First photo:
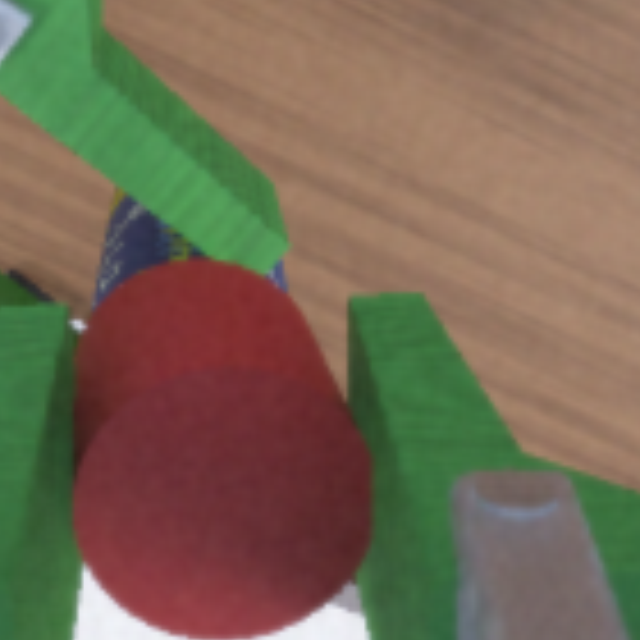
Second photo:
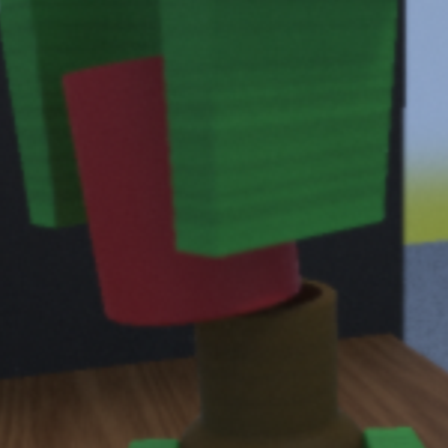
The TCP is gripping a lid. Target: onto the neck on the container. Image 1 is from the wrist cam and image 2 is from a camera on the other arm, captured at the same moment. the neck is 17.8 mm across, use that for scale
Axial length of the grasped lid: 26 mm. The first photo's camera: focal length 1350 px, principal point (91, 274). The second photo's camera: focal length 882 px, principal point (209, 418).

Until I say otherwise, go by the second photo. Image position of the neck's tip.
(263, 294)
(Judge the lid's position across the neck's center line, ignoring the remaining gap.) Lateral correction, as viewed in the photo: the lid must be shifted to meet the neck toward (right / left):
Right
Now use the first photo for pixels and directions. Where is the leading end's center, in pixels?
(195, 375)
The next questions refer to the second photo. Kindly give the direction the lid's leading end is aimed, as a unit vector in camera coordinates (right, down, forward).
[0.14, 0.93, 0.33]
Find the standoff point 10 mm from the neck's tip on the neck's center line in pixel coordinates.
(259, 212)
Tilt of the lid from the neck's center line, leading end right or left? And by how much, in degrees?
right, 4°
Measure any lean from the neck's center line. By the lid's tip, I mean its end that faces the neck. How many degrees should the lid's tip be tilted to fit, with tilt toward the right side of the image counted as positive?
-4°
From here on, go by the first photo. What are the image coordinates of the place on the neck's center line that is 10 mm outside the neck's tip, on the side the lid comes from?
(191, 506)
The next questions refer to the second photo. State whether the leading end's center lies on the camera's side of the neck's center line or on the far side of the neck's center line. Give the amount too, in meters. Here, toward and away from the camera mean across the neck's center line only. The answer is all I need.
camera's side, 0.005 m
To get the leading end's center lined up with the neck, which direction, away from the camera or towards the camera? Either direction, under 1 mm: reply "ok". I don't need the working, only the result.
away
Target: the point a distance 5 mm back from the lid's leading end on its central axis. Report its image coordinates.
(196, 257)
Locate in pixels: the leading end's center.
(203, 300)
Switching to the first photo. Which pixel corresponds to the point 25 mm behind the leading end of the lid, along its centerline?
(223, 500)
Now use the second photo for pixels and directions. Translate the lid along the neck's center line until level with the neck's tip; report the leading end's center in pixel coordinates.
(203, 309)
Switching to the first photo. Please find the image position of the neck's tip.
(191, 454)
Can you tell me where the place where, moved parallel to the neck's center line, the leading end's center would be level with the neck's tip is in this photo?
(195, 370)
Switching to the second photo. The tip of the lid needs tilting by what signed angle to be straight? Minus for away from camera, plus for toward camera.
-3°
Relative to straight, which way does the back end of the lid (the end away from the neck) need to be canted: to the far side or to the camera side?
Camera side
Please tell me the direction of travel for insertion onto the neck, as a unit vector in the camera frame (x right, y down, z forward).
[0.07, 0.92, 0.37]
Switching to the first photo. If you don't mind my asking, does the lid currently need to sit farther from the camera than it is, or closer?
farther
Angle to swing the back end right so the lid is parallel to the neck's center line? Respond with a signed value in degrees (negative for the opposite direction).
-5
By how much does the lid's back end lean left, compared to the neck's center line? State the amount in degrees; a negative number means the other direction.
-5
